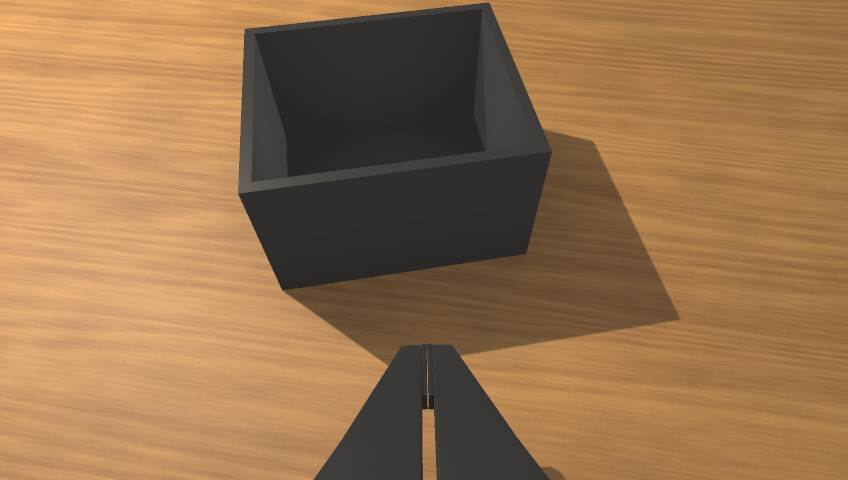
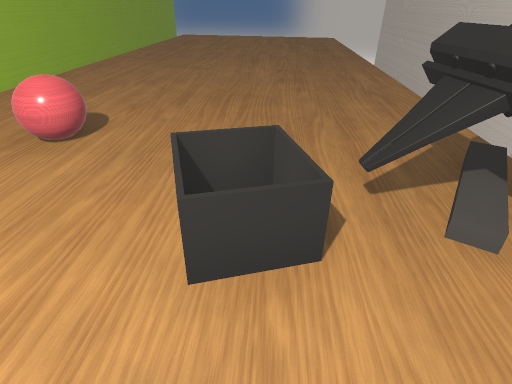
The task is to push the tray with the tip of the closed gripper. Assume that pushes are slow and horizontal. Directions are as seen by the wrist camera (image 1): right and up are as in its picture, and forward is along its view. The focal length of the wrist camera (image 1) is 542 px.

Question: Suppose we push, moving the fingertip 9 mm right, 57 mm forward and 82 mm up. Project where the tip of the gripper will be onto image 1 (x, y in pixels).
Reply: (448, 112)

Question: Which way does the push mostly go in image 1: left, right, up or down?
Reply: up

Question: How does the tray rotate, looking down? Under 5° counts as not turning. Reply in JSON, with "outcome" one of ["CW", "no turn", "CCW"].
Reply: {"outcome": "CCW"}

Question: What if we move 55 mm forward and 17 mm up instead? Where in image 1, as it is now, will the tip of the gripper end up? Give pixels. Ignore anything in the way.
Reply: (426, 278)
